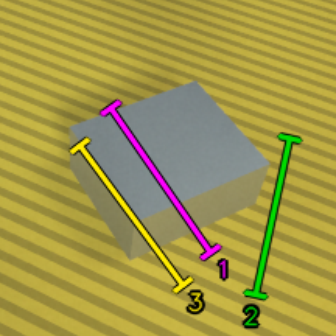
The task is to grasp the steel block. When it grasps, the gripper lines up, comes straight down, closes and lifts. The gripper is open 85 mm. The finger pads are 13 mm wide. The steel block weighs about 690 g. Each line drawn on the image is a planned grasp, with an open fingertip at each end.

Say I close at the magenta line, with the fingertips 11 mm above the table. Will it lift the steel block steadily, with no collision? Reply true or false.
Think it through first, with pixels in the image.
Open fingertips: [110, 108] and [210, 252]
Way in: clear.
The fingers overlap it by 16 mm from their tips.
Width at the pads: 53 mm
Once gripped, the pads press on it head-on.
Weight: about 690 g
Center of mass: [164, 166], 4 mm horizontally from the middle of where it's gripped
The pads can hold that.
Answer: true
